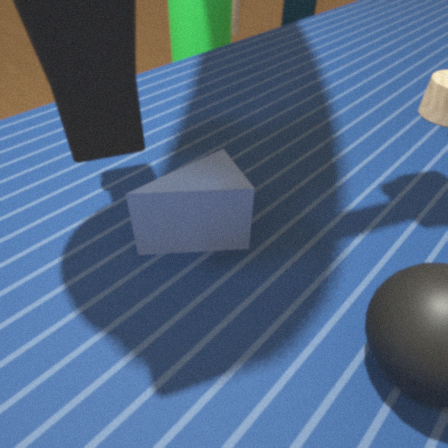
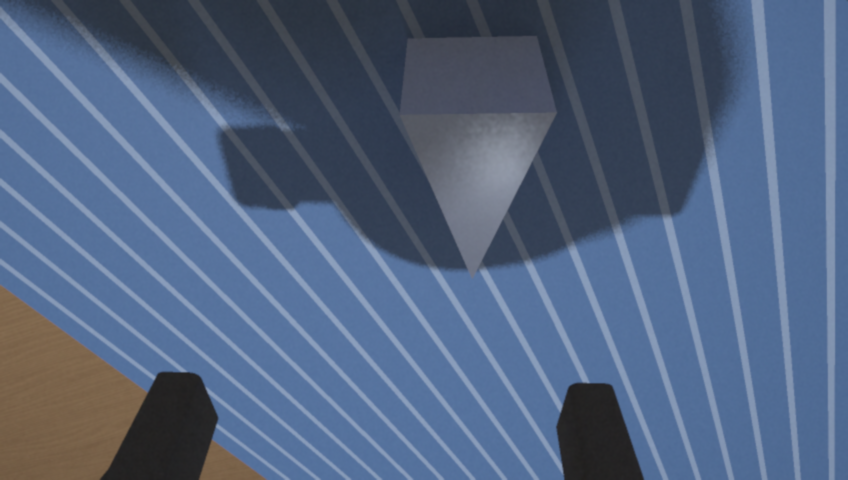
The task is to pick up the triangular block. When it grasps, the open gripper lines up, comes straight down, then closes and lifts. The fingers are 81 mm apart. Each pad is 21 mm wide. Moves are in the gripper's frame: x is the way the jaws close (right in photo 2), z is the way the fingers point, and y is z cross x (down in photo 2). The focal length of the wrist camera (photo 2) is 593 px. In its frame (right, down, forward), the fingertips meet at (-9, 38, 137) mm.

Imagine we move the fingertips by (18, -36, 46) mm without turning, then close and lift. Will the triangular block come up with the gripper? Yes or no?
Yes

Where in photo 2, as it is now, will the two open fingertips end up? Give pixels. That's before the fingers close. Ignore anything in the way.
(300, 157) and (631, 164)

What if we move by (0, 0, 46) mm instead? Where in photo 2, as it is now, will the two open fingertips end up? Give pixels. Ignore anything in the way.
(256, 259) and (538, 265)

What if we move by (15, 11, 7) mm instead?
(289, 401) and (612, 410)

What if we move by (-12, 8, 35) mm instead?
(209, 304) and (496, 311)

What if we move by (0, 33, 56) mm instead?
(281, 306) and (521, 312)

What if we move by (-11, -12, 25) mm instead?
(183, 282) and (510, 290)

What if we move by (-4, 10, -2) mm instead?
(203, 427) and (540, 437)

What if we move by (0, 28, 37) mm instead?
(266, 343) and (529, 349)
